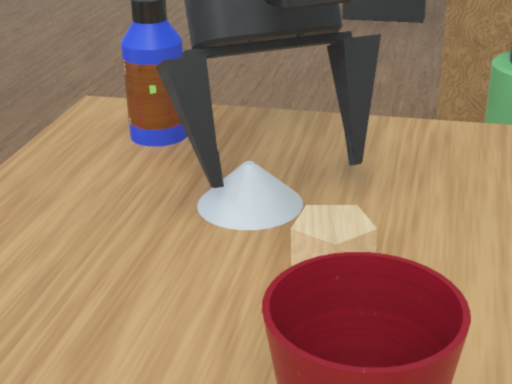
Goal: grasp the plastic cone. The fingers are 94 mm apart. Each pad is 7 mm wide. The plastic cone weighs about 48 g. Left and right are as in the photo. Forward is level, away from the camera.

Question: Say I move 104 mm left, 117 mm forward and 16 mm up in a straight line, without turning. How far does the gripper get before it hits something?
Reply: About 97 mm
